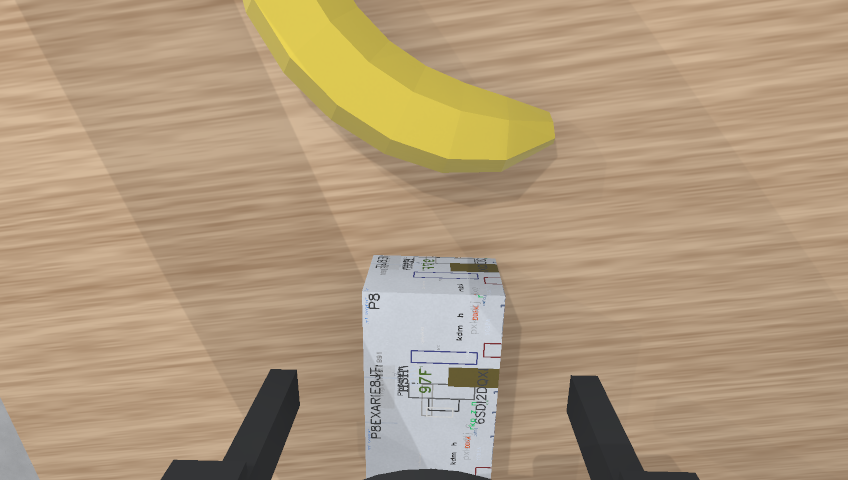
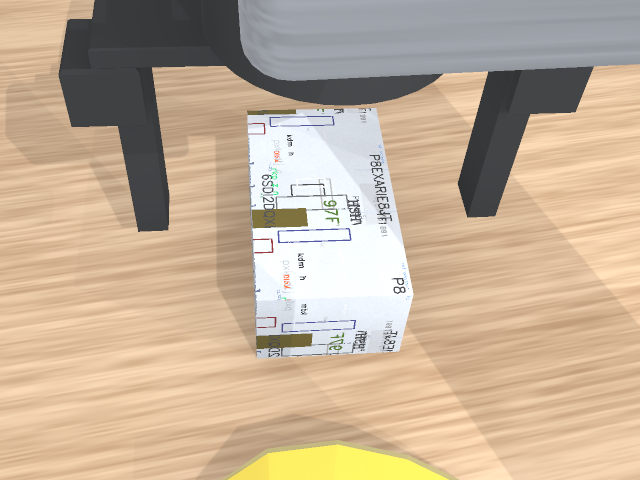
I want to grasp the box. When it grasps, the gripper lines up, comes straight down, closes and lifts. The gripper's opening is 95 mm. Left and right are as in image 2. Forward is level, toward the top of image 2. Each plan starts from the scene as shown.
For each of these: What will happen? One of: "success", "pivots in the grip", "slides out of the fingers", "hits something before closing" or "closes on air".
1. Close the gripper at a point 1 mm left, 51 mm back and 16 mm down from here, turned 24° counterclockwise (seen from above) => slides out of the fingers
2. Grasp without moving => success
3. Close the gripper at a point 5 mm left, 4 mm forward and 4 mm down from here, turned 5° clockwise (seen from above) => success
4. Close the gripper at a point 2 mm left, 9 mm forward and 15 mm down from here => success
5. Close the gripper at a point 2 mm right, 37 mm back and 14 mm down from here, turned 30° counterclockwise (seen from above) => slides out of the fingers
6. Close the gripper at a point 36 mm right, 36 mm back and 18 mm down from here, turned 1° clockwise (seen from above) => hits something before closing
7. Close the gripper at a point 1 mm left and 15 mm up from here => closes on air
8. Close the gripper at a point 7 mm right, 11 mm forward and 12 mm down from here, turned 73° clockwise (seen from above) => hits something before closing
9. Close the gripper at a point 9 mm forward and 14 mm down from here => success
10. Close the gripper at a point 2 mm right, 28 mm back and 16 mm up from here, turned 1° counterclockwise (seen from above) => closes on air
